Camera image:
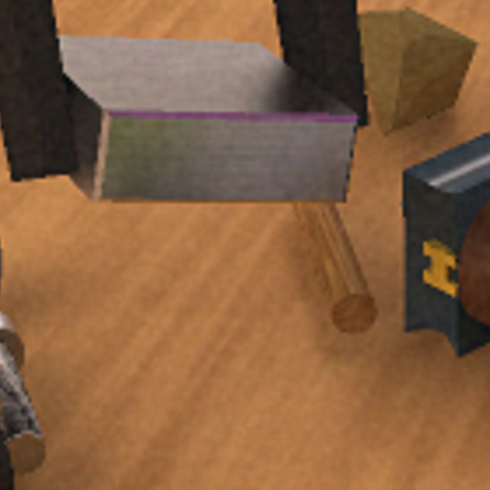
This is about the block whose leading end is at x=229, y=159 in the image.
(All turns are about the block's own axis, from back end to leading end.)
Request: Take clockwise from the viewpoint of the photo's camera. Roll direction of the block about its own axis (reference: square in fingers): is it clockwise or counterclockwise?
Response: clockwise

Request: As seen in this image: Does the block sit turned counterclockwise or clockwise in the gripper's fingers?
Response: clockwise

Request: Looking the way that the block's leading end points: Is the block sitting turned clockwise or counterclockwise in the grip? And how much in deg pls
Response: 9 degrees counterclockwise
